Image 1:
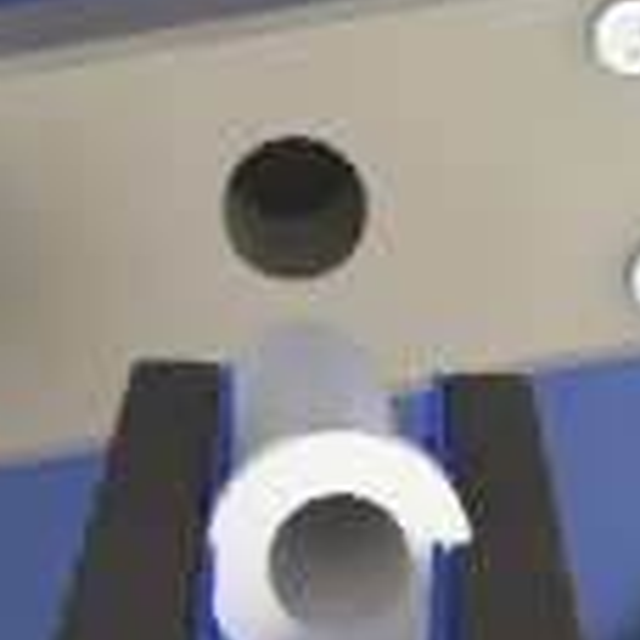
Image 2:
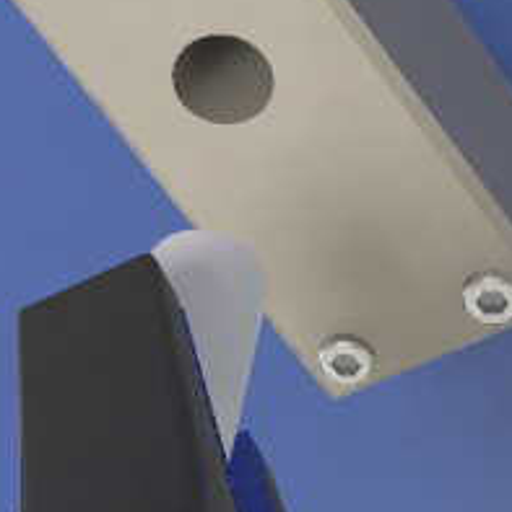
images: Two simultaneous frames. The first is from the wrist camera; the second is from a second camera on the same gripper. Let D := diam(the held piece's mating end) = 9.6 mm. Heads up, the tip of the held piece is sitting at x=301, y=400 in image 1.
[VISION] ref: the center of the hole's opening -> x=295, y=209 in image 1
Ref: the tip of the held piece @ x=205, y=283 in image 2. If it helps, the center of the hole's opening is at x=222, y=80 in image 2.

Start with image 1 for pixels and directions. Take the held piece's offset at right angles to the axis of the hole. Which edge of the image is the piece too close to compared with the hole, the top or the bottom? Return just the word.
bottom
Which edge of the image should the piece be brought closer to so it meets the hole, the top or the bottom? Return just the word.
top
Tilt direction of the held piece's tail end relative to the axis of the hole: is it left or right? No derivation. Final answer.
Right
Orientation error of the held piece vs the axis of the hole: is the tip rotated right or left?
Left
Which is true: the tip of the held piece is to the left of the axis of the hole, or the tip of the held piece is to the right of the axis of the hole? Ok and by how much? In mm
0.2 mm left
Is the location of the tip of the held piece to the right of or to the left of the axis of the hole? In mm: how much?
0.2 mm left
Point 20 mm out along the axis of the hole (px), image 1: x=299, y=267
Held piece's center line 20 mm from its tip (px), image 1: x=323, y=495
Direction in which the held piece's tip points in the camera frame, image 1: [-0.11, -0.21, 0.97]
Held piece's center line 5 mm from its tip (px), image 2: x=194, y=319
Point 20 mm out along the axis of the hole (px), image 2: x=190, y=182
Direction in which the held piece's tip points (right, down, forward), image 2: [0.29, -0.42, 0.86]
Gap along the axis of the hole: 37.3 mm
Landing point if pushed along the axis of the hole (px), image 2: x=262, y=67
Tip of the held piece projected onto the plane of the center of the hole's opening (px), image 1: x=293, y=270
